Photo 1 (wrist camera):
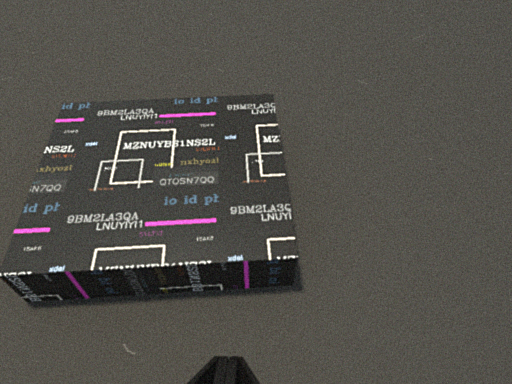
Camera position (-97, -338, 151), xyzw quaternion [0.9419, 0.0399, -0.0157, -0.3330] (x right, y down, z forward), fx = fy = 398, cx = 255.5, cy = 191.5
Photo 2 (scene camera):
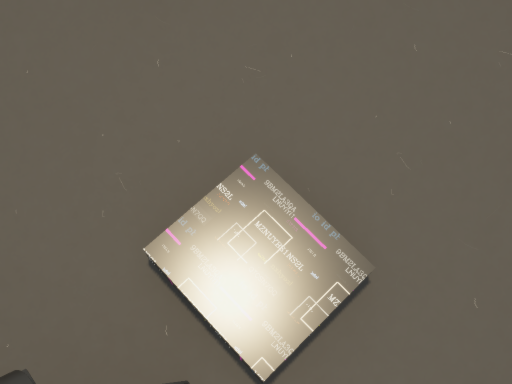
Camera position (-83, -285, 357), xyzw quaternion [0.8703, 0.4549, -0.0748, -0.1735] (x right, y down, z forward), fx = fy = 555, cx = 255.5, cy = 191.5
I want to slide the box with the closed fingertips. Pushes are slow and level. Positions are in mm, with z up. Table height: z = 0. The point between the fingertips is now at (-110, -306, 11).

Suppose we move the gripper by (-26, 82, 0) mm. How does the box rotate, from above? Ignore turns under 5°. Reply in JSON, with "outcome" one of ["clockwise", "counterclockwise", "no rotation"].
{"outcome": "counterclockwise"}
